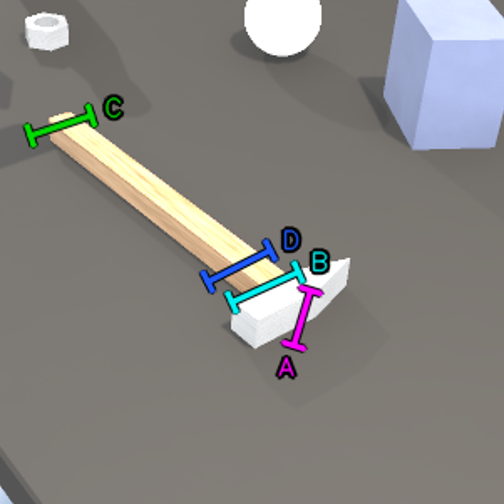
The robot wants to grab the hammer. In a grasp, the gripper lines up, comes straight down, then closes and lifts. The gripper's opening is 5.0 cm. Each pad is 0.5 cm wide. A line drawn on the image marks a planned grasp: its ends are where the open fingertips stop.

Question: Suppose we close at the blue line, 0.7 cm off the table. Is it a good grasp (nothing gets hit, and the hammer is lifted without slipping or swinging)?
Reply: Yes
